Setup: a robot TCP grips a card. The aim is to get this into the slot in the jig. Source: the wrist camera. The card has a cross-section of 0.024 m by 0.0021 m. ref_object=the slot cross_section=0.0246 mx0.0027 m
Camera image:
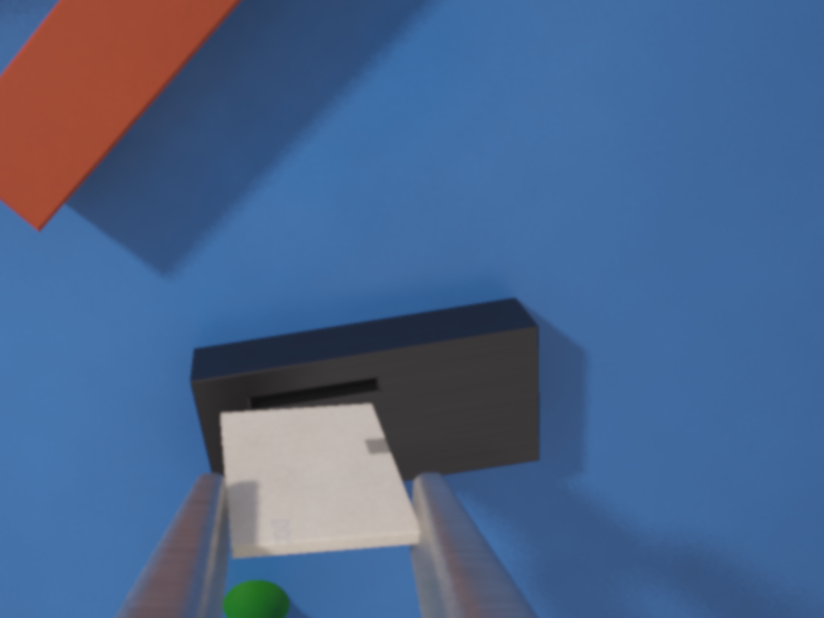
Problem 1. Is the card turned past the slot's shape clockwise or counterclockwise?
clockwise

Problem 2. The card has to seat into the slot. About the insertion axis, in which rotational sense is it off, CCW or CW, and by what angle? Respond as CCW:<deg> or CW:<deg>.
CW:8.1

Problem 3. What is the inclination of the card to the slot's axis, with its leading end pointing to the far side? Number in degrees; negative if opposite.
-2.4

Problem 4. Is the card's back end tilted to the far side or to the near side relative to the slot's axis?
Far side

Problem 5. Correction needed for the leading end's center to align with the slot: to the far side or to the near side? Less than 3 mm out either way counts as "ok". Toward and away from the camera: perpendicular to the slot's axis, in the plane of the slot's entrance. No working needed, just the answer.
Far side

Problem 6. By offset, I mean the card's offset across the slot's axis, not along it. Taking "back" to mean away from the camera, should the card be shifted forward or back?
back

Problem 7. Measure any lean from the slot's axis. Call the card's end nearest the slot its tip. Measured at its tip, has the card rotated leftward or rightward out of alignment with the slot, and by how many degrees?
Leftward, 3.2°

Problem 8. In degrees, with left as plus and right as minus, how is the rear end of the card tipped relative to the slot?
-3.2°

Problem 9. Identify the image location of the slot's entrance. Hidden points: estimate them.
x=314, y=395

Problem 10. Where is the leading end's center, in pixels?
x=296, y=413

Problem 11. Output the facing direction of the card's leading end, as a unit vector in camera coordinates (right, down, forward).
[-0.12, -0.49, 0.86]

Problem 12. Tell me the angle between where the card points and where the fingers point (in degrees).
7.0

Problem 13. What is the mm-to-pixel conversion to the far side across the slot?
4.6

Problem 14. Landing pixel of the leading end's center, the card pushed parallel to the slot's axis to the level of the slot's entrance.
x=289, y=349

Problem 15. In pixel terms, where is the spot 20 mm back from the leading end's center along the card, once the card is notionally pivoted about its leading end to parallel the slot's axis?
x=305, y=484
